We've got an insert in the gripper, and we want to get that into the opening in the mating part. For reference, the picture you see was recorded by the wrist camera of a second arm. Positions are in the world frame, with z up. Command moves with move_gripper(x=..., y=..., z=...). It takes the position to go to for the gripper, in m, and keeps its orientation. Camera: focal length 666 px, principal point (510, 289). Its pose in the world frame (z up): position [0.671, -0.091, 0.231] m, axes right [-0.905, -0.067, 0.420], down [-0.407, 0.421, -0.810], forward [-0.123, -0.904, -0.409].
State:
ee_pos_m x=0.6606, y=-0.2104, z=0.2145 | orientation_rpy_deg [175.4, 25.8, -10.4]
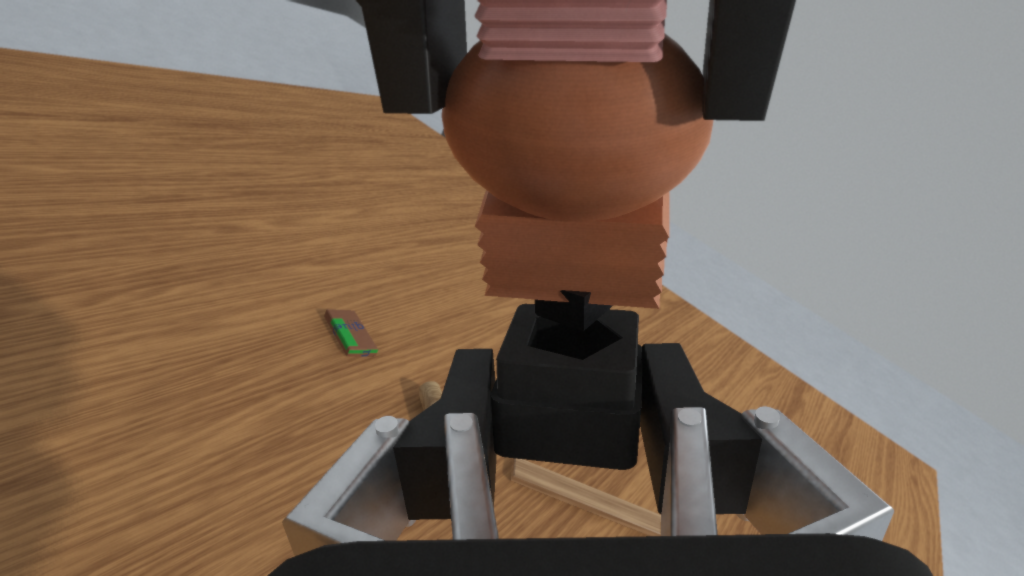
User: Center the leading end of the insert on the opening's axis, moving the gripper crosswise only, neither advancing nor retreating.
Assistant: move_gripper(x=0.6611, y=-0.2046, z=0.2142)

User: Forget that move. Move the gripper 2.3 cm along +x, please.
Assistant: move_gripper(x=0.6836, y=-0.2104, z=0.2145)
